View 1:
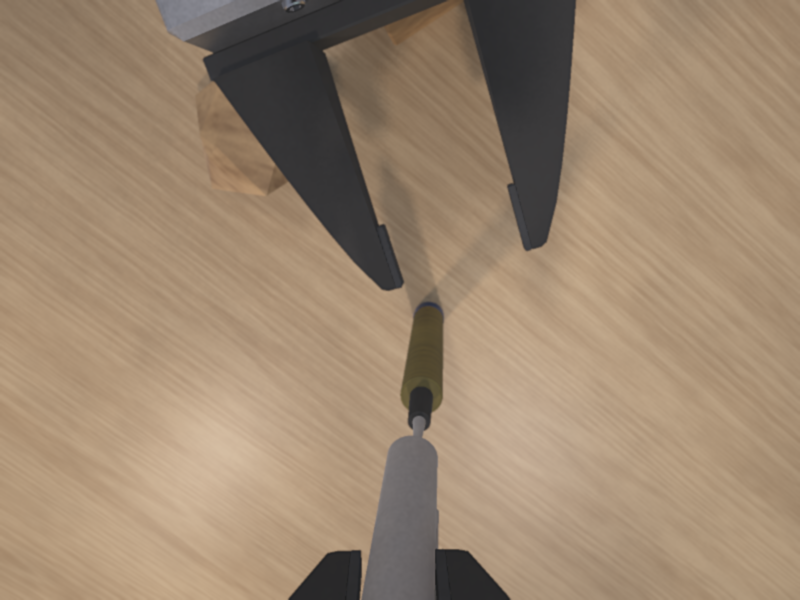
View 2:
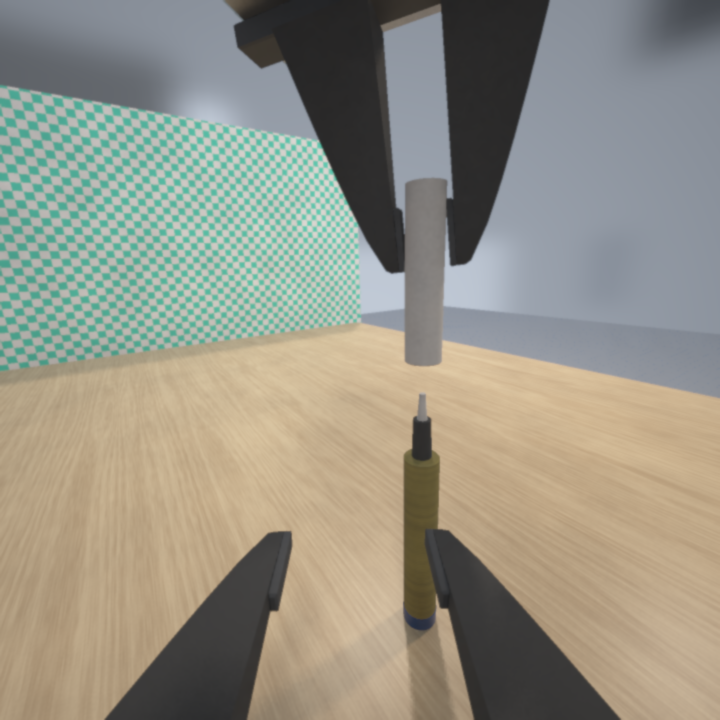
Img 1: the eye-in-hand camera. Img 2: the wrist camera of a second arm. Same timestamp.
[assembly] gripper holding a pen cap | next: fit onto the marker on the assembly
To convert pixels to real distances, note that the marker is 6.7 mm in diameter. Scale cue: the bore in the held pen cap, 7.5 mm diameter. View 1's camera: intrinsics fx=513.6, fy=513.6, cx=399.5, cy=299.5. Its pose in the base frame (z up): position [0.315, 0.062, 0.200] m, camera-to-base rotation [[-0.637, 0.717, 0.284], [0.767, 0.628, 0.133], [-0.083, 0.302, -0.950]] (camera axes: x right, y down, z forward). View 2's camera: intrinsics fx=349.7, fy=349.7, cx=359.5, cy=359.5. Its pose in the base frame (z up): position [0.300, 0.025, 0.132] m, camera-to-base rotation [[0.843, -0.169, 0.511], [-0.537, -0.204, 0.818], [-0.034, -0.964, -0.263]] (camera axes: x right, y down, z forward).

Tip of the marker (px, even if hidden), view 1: (417, 441)
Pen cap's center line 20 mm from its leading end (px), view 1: (405, 522)
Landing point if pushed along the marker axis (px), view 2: (422, 397)
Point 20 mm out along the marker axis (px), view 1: (412, 495)
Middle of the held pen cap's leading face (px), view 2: (422, 361)
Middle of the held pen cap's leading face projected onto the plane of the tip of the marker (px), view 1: (415, 428)
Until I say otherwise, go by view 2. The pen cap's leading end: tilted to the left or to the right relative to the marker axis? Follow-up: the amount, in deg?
0°
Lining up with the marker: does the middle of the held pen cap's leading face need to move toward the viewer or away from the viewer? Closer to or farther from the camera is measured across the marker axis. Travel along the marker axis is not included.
Away
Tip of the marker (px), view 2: (422, 393)
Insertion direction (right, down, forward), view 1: [0.08, -0.30, 0.95]
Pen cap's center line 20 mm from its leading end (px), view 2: (424, 294)
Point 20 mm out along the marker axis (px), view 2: (423, 331)
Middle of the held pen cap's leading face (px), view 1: (412, 456)
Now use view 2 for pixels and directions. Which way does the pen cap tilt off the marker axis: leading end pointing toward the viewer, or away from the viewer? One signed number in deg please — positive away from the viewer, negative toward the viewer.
-1
